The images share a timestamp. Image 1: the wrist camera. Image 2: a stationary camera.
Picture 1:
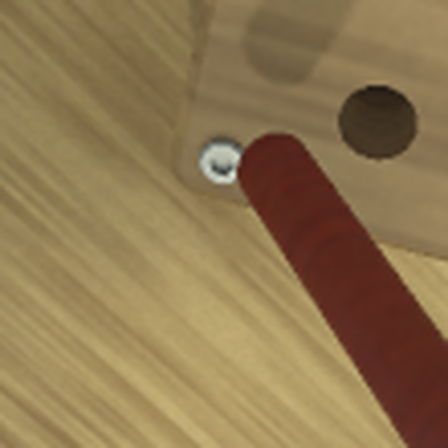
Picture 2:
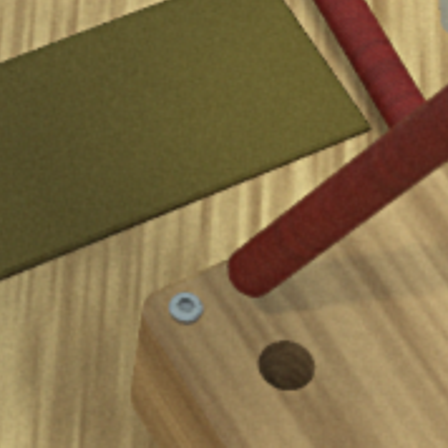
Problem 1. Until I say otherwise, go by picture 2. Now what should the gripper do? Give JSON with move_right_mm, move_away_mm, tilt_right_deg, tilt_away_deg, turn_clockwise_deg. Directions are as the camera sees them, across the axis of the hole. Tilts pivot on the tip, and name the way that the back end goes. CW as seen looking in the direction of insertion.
{"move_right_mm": 7.4, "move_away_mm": -6.2, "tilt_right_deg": -19, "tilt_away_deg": 11, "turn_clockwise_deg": 0}
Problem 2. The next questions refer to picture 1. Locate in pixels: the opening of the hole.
[378, 123]
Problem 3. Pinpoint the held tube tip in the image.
[273, 169]
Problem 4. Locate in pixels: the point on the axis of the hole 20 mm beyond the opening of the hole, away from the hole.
[368, 218]
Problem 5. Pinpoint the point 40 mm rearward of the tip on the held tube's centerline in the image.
[410, 368]
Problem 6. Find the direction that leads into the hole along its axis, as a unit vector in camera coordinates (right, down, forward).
[0.04, -0.67, 0.74]
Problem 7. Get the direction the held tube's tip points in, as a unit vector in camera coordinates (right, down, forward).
[-0.33, -0.61, 0.72]
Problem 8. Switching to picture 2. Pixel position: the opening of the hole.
[286, 365]
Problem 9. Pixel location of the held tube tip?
[252, 271]
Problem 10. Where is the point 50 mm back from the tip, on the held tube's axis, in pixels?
[401, 158]
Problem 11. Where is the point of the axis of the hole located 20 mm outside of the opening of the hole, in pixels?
[302, 290]
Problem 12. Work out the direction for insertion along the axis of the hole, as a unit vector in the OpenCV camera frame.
[-0.06, 0.66, 0.75]
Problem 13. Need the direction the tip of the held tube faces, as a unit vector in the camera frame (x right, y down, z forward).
[-0.33, 0.42, 0.84]
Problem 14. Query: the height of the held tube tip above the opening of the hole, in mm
12.5 mm
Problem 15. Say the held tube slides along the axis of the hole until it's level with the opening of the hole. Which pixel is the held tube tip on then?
[243, 318]
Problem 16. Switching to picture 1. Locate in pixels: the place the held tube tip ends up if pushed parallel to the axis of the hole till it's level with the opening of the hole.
[284, 111]
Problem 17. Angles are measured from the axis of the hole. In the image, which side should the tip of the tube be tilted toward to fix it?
Right
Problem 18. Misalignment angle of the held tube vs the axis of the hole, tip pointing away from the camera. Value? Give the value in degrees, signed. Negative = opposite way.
6
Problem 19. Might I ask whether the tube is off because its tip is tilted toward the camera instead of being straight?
No
